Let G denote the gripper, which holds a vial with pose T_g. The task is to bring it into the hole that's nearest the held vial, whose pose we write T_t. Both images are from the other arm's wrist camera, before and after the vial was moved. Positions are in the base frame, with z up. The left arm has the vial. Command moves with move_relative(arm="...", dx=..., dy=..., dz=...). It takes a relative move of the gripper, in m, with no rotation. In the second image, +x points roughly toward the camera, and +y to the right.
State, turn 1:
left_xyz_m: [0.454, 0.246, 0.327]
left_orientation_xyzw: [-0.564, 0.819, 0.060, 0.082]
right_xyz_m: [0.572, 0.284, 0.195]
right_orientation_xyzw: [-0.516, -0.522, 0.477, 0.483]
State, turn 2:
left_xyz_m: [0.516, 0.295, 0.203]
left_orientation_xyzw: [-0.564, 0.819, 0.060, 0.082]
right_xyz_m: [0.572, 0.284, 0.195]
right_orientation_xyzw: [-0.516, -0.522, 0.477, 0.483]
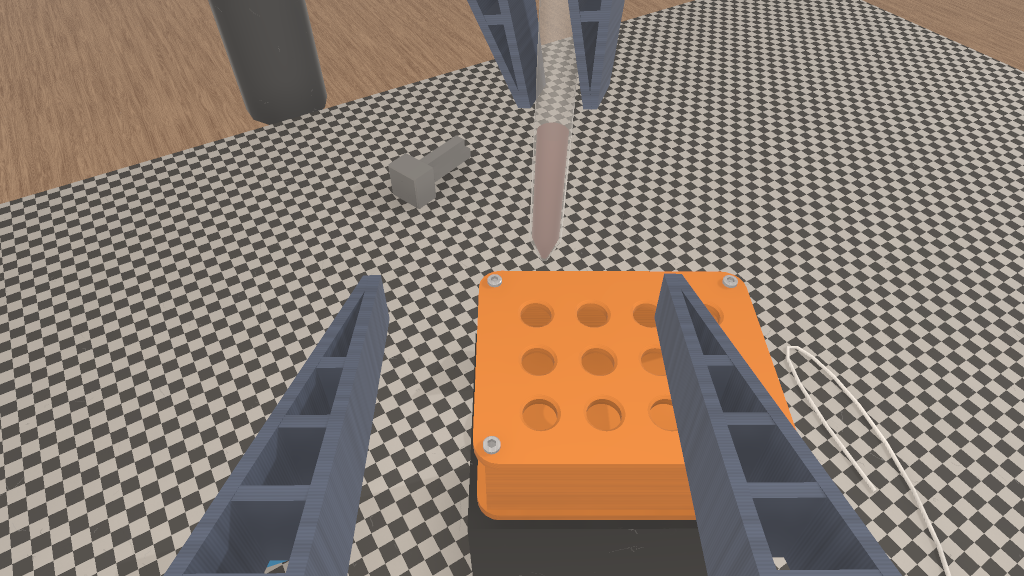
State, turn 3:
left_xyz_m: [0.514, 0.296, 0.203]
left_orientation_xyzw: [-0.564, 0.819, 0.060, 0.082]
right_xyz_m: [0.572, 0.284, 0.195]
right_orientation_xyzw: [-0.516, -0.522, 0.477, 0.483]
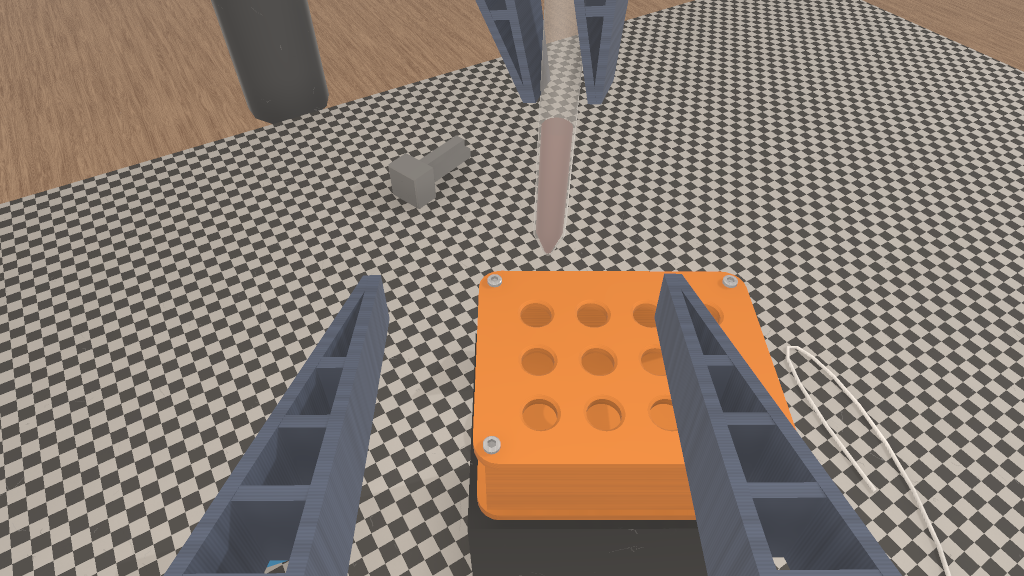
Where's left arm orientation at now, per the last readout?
[-0.564, 0.819, 0.060, 0.082]

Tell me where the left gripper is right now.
[0.514, 0.296, 0.203]

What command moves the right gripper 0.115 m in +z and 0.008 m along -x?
move_relative(arm="right", dx=-0.008, dy=0.000, dz=0.115)
